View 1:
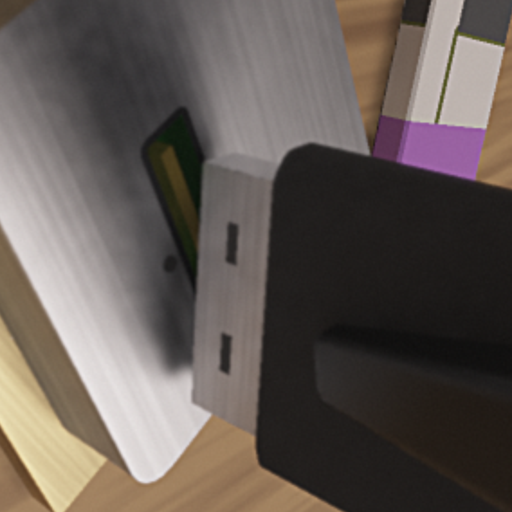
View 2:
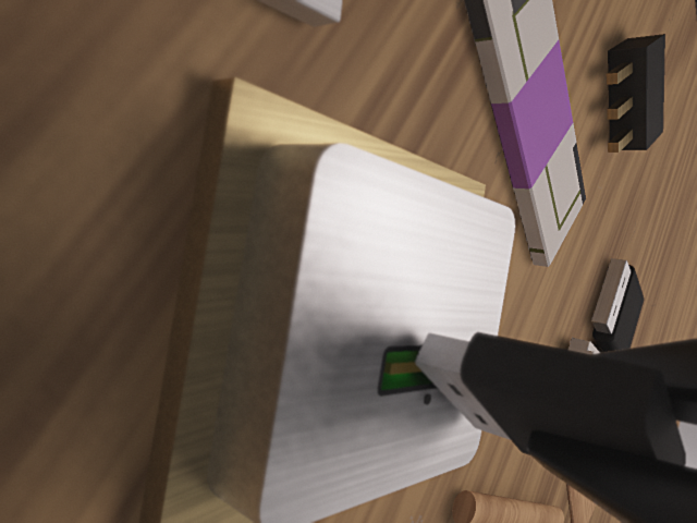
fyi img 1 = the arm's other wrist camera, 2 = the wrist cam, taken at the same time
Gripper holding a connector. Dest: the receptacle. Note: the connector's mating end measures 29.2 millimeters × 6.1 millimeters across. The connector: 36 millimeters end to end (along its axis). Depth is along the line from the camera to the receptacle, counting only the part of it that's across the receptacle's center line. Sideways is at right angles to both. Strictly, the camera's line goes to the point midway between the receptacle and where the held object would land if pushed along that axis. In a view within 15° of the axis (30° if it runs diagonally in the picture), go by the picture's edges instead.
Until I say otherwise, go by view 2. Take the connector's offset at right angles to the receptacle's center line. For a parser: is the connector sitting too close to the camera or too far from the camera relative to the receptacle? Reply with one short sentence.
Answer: It is too far from the camera.
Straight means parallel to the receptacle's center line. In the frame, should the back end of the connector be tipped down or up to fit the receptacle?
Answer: down
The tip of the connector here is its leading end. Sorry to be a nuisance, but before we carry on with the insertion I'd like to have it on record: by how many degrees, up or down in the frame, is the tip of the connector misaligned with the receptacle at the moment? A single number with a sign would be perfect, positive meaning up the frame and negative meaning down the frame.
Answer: -2°
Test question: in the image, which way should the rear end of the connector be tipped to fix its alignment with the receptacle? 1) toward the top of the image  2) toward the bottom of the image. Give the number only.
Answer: 2
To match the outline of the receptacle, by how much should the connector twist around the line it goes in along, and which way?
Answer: Anticlockwise, 30°.
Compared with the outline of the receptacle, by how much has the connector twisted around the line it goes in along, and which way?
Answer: Clockwise, 30°.
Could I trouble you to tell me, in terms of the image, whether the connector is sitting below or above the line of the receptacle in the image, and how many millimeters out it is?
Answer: Below, 2 mm
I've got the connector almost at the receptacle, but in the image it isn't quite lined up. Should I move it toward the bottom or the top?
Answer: top
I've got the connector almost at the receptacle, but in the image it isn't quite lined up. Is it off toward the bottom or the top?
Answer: bottom
